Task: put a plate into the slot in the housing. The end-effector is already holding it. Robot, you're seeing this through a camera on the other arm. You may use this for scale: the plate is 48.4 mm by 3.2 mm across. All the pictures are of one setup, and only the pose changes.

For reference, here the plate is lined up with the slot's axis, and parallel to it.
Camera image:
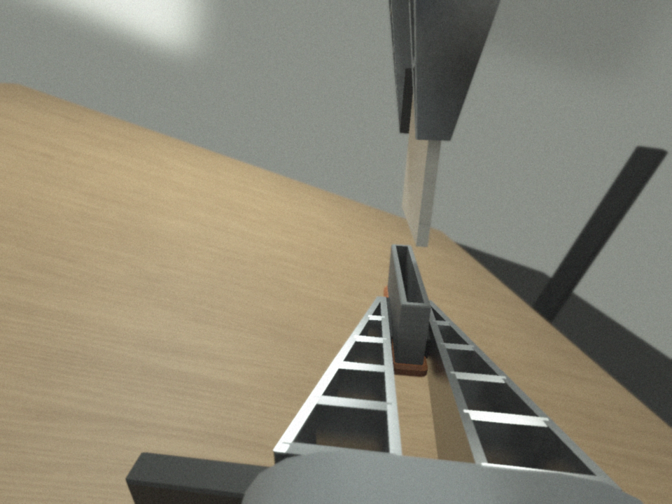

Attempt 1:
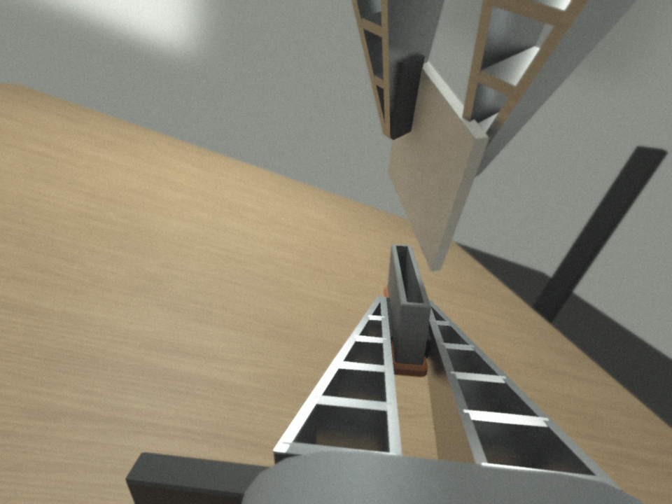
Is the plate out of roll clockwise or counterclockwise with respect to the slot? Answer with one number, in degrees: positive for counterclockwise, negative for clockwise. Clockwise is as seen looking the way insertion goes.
16.2
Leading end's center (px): (411, 216)

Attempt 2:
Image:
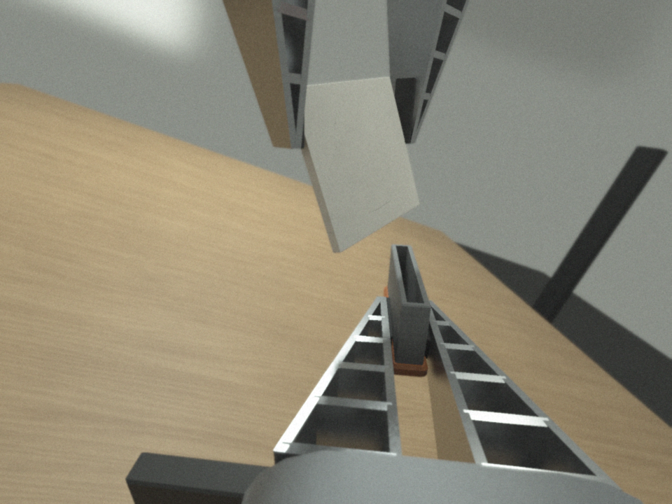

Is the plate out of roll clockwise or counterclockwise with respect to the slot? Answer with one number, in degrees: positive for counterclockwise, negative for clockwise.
-36.1
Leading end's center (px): (381, 225)

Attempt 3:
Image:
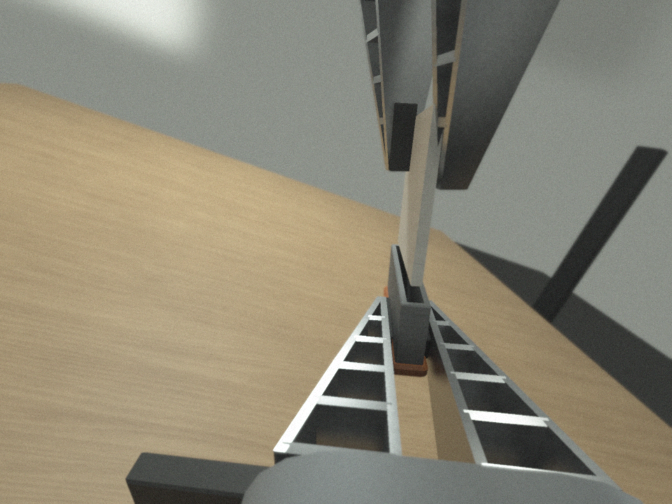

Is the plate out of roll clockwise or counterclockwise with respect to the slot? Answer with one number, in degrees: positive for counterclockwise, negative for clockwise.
-0.2
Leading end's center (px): (407, 260)

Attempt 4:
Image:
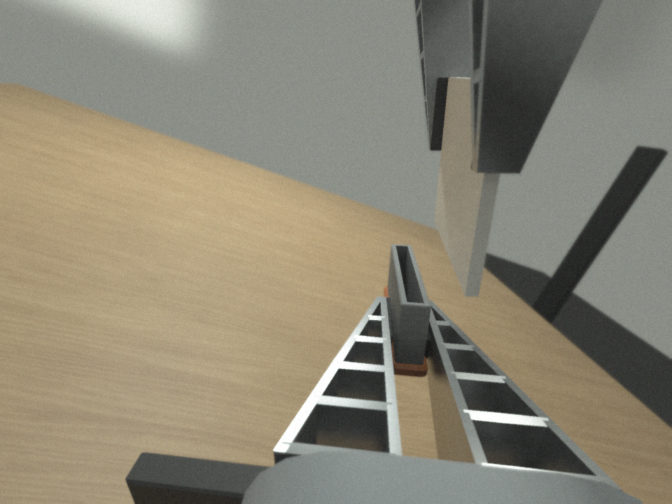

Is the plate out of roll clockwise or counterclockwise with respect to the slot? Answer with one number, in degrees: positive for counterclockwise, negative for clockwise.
0.0
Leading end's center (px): (451, 252)

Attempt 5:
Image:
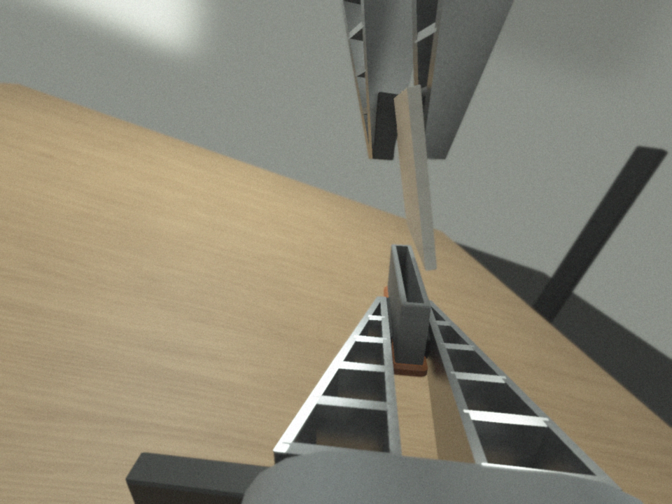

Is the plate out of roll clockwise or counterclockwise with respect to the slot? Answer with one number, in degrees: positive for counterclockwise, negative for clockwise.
0.8
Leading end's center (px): (418, 242)

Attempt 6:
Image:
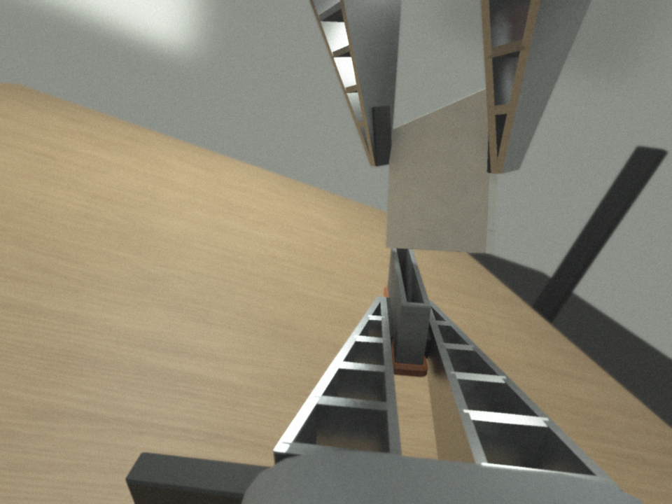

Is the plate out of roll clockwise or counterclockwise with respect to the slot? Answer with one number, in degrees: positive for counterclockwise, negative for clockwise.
32.1
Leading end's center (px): (430, 250)

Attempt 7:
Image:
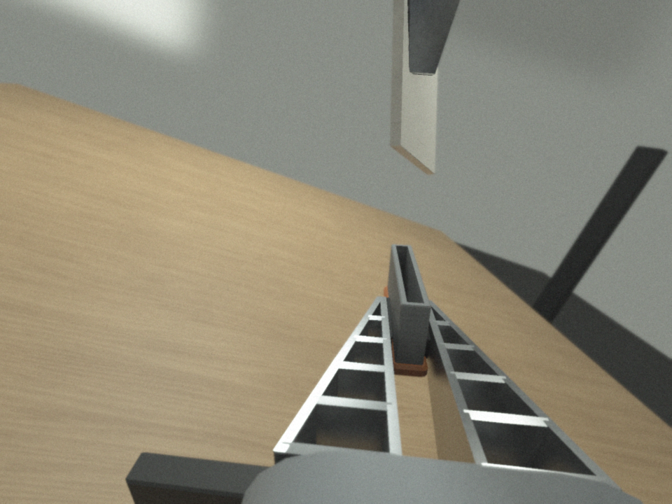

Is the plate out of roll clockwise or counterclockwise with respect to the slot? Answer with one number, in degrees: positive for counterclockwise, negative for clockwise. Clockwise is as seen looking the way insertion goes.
-21.6
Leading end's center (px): (416, 162)
